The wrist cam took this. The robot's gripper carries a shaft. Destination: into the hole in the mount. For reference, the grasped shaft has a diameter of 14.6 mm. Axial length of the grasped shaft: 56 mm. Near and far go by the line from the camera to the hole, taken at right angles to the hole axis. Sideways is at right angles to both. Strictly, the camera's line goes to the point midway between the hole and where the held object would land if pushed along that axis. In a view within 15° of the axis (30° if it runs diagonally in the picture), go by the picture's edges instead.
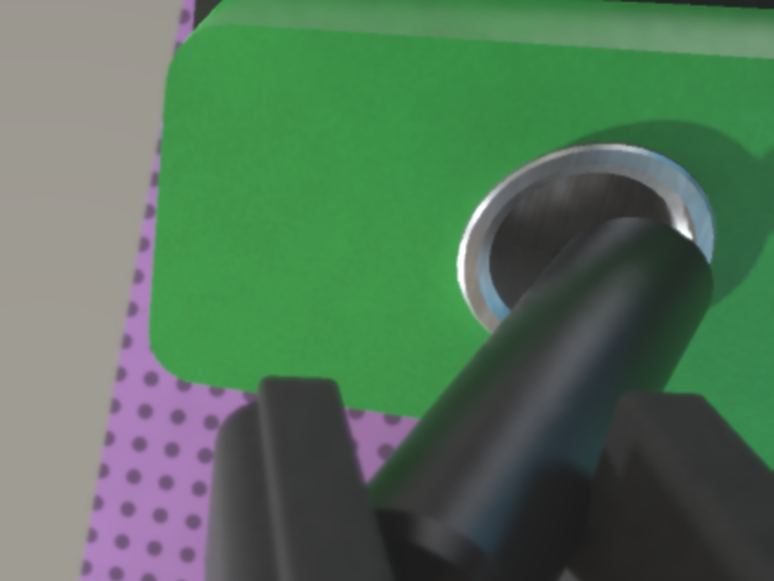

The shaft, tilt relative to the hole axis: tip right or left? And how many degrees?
21 deg right

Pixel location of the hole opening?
(582, 259)

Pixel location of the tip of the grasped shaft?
(631, 281)

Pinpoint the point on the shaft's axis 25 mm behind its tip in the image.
(552, 396)

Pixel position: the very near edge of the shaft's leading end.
(615, 227)

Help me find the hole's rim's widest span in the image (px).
195

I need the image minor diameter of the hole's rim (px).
154

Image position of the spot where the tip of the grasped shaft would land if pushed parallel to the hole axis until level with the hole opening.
(624, 264)

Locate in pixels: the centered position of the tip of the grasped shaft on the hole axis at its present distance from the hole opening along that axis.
(587, 276)
